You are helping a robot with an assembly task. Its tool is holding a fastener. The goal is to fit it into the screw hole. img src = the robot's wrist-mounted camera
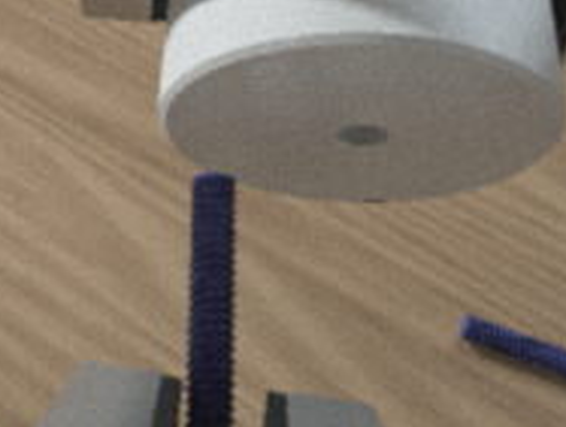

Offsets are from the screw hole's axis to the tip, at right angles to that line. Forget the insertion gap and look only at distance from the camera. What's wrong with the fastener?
Too close to the camera.
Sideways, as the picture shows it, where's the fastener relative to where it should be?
Too far left
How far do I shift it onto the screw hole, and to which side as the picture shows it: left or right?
19.3 mm to the right
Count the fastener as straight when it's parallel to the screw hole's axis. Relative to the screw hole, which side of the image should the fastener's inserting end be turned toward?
Right
